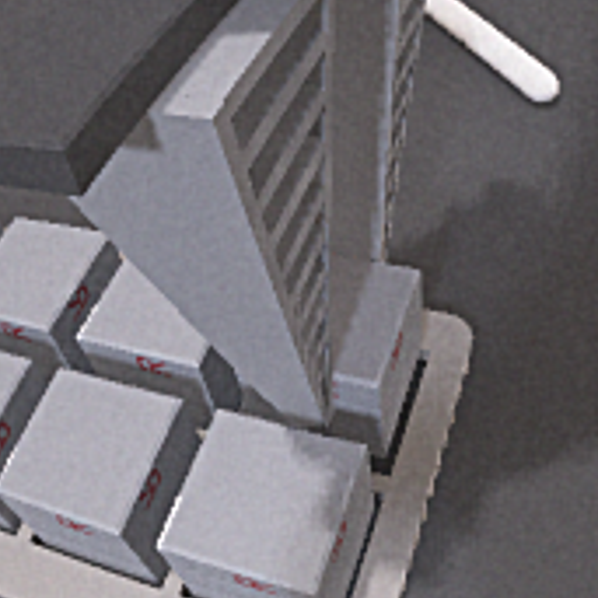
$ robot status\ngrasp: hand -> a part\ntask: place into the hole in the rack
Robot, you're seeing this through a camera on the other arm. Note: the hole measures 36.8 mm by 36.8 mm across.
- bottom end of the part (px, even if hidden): (339, 388)
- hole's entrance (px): (339, 394)
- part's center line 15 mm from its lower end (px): (334, 352)
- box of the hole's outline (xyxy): [242, 321, 430, 477]
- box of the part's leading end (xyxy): [259, 327, 416, 455]
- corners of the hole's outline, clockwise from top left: (294, 321), (430, 350), (390, 477), (242, 440)
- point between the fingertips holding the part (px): (337, 350)
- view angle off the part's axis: 34 degrees
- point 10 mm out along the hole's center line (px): (335, 371)
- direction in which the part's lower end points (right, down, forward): [0.01, 0.57, 0.82]
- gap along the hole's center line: 0.2 mm
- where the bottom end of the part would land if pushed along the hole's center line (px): (339, 388)
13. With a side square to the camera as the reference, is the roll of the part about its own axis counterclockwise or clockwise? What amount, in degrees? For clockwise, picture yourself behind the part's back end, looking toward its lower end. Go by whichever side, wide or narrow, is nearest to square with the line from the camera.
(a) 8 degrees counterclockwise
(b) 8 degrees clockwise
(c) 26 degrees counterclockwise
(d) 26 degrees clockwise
d
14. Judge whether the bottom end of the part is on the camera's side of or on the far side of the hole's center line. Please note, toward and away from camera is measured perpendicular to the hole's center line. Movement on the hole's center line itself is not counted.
far side
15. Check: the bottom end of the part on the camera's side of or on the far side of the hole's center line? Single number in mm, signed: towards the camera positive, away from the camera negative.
-1.6
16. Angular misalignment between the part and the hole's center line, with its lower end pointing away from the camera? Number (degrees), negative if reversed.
0
